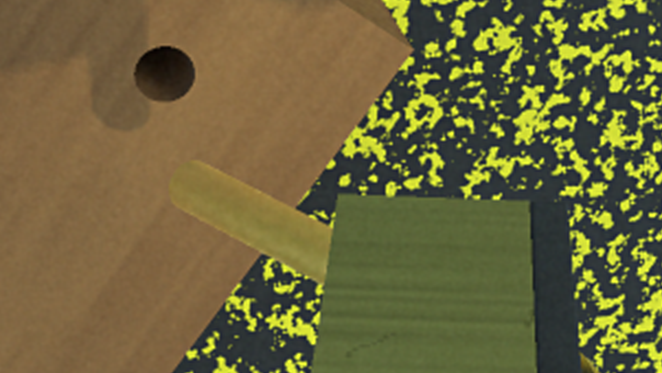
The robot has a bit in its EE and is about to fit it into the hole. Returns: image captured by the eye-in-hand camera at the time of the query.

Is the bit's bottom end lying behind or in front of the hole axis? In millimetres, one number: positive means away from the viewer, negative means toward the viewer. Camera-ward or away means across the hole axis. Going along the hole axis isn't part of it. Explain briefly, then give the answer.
Leading end at [186, 183], hole at [164, 74]
Gap along the axis ≈ 7.2 mm
Pushed straight in, it lands at [174, 142]
Its miss has a component of 67.6 px away from the viewer
Scale that way ≈ 11.9 px/mm
Offset = 67.6 / 11.9 = 5.7 mm
=> 5.7
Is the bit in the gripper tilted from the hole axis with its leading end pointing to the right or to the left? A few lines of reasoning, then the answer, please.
Leading end at [186, 183]
10 mm back along its center line: [271, 227]
If it were straight, that would be at [206, 247]
The difference has a component of 68.0 px to the right
At about 14.23 px/mm, that's 68.0 / 14.23 = 4.8 mm
Its back end leans asin(4.8 / 10) = 29° that way, so its leading end points to the left
=> left
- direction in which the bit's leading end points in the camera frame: [-0.71, -0.37, 0.60]
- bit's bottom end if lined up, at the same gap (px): [177, 113]
